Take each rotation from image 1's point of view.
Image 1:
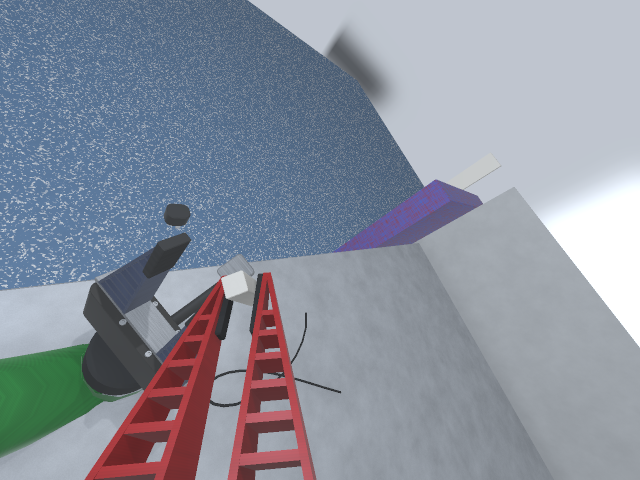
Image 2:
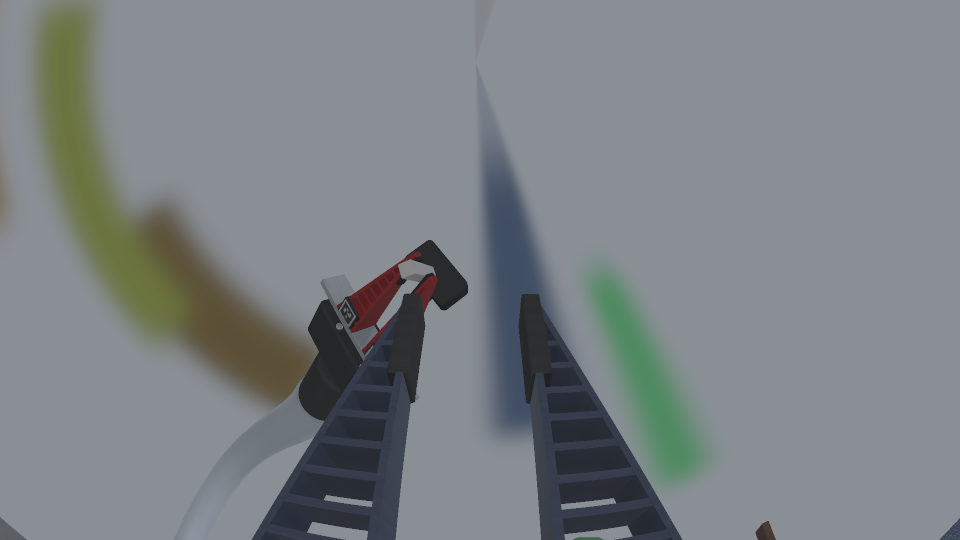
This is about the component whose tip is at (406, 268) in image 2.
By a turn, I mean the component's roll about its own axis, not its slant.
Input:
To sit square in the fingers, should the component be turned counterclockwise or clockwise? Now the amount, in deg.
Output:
Clockwise, 17 deg
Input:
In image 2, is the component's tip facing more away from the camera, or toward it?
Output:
Toward
